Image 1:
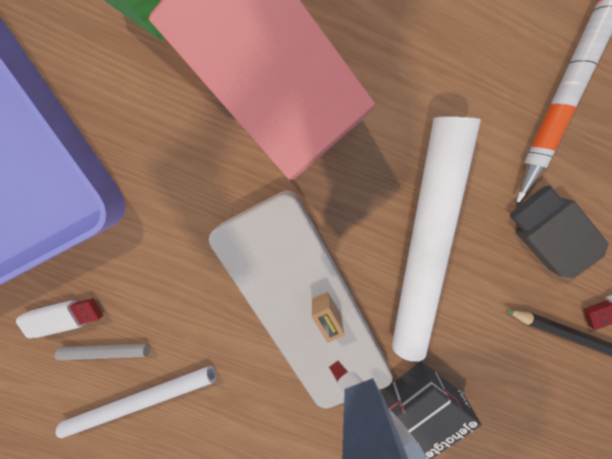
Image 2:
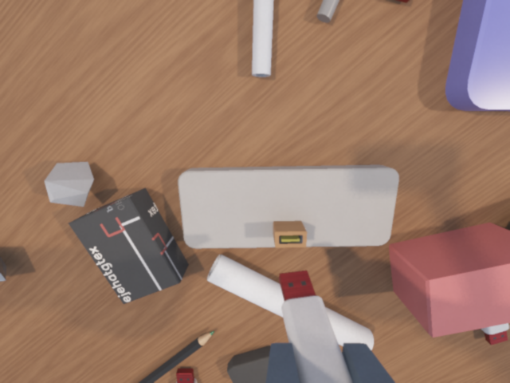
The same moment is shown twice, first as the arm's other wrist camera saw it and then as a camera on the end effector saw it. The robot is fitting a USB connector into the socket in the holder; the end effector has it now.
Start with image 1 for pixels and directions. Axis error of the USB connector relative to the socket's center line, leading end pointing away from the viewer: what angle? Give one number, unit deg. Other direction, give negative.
17
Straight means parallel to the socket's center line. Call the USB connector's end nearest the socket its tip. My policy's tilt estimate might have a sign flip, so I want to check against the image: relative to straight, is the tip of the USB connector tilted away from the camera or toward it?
The tip is tilted away from the camera.
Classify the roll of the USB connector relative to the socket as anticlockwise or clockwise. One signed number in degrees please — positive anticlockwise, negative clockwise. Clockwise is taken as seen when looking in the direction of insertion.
-1
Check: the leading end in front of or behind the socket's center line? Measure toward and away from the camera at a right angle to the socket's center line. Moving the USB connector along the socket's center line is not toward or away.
Behind
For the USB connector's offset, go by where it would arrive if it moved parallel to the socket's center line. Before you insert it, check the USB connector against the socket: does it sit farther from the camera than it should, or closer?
Farther
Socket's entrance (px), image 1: (328, 325)
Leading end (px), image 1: (340, 376)
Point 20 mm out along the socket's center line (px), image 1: (330, 357)
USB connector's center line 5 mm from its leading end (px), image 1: (345, 382)
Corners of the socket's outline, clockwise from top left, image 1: (317, 317), (327, 313), (339, 334), (329, 338)
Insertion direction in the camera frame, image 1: [0.03, -0.31, 0.95]
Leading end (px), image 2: (292, 274)
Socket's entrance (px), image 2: (290, 239)
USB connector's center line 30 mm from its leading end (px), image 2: (317, 356)
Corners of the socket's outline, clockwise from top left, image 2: (279, 235), (302, 235), (302, 243), (278, 244)
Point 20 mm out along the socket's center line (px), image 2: (297, 260)
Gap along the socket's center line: 27.3 mm
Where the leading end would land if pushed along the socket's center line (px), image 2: (285, 243)
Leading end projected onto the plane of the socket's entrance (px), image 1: (335, 329)
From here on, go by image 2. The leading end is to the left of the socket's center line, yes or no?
Yes
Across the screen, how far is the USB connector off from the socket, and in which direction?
3.5 mm to the left
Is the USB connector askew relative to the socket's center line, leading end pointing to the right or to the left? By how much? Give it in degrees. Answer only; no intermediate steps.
Left, 2 degrees
